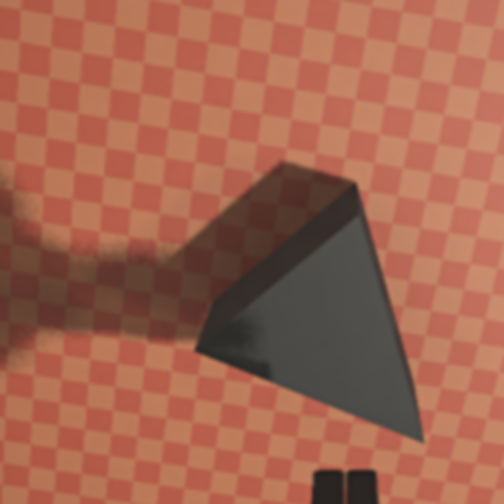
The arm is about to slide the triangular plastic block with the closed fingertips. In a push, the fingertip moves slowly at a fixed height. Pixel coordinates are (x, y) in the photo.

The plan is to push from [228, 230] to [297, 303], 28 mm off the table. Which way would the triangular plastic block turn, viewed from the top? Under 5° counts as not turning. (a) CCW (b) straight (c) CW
b
